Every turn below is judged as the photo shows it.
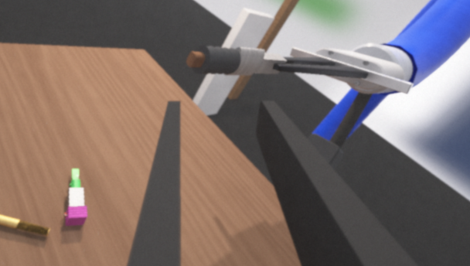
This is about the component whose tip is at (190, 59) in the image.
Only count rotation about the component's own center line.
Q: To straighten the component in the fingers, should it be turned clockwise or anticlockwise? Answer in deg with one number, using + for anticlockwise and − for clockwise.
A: 18
